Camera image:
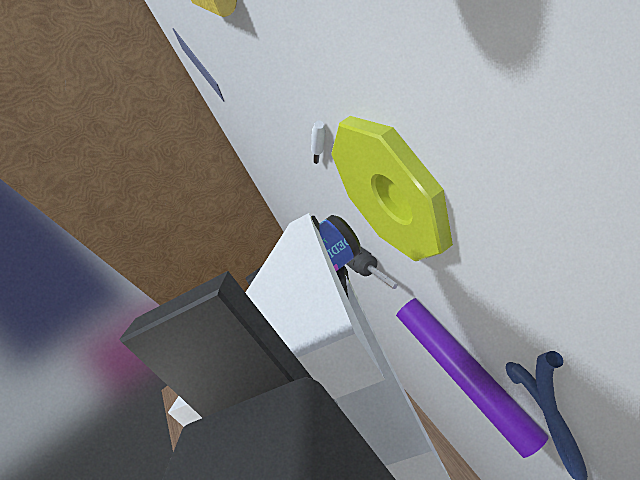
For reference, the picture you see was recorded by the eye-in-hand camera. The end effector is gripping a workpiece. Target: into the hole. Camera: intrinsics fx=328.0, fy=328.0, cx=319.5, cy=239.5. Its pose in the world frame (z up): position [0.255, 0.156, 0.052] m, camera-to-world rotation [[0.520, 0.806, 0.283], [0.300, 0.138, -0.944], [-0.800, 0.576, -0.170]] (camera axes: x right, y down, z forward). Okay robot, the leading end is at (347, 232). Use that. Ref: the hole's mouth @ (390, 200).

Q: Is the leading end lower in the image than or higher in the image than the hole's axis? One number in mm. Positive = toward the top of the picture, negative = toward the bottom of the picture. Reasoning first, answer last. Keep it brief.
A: Leading end at (347, 232), hole at (390, 200)
Gap along the axis ≈ 27.2 mm
Pushed straight in, it lands at (391, 200)
Its miss has a component of 1.0 px toward the bottom of the picture
Scale that way ≈ 2.05 px/mm
Offset = 1.0 / 2.05 = 0.5 mm
Final answer: -0.5

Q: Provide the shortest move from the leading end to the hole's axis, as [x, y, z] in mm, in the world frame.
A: [-0.1, -1.2, 0.0]

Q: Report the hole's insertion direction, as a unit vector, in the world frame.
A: [0.00, 0.00, -1.00]

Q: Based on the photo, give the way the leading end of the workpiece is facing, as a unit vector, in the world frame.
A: [0.00, 0.00, -1.00]

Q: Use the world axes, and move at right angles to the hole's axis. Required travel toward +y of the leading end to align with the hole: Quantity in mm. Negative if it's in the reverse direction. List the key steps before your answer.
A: Move toward the bottom of the picture ≈ -0.5 mm, along [0.95, 0.32, 0.00]
Move away from the viewer ≈ 1.1 mm, along [0.32, -0.95, 0.00]
y: -0.5 × 0.32 + 1.1 × -0.95 = -1.2 mm
Final answer: -1.2

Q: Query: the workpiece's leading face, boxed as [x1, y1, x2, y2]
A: [335, 216, 360, 248]

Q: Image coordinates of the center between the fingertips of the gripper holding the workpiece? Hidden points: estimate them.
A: (320, 249)

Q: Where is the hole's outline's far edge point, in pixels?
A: (382, 206)

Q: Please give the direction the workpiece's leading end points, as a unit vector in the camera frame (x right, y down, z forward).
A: [0.80, -0.58, 0.17]

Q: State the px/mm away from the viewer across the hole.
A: 0.8

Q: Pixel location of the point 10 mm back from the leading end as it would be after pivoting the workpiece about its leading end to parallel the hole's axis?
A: (331, 244)

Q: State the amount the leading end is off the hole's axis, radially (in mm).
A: 1.2
